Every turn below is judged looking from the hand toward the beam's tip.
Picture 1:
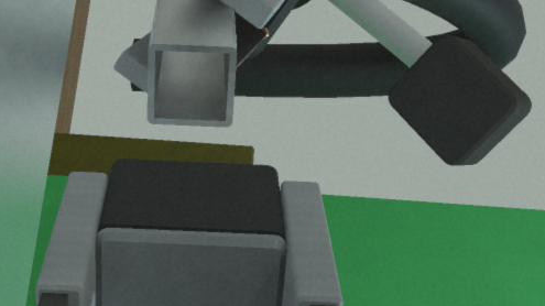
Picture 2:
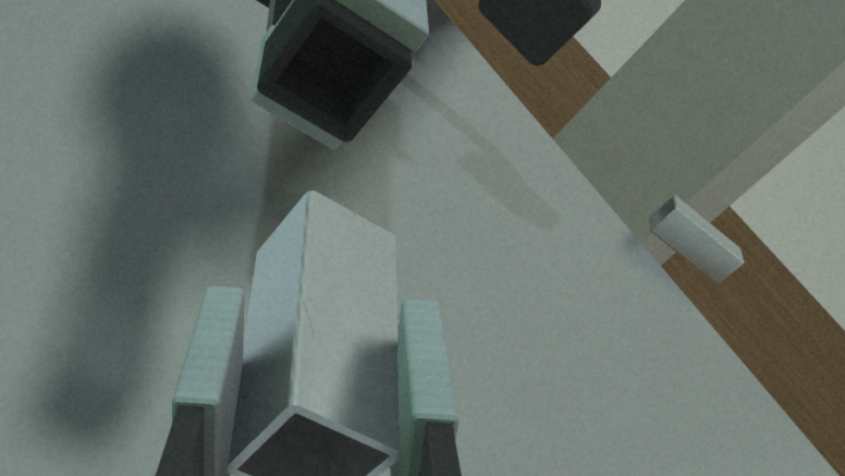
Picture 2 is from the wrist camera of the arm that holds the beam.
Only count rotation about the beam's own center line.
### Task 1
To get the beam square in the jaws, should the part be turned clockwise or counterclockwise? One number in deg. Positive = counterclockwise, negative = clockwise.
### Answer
31
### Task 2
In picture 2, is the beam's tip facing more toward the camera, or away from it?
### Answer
away
